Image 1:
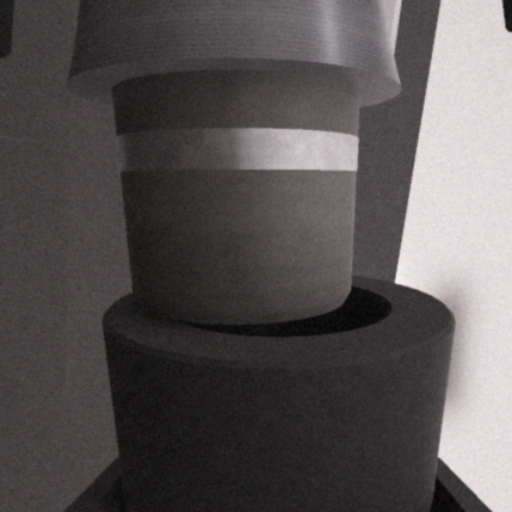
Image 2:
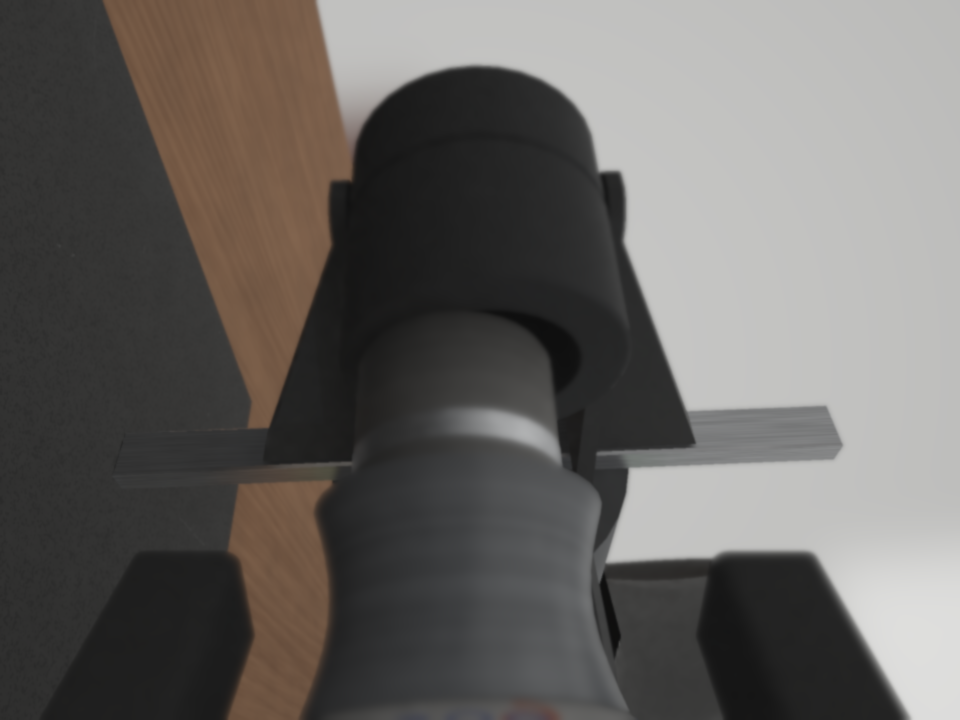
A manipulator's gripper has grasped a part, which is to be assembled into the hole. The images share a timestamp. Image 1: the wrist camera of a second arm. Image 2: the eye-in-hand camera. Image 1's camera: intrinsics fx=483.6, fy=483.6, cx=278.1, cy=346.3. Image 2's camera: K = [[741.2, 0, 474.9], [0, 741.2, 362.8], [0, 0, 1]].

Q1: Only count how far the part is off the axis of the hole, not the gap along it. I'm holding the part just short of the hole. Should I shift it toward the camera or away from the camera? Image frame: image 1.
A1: I should shift it toward the camera.
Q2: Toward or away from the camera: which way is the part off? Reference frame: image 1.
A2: Away from the camera
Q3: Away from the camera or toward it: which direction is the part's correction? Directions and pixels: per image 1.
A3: Toward the camera.
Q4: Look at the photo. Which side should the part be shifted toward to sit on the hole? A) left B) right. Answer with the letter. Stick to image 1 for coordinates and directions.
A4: B
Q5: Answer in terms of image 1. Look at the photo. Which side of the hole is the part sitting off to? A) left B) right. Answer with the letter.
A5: A
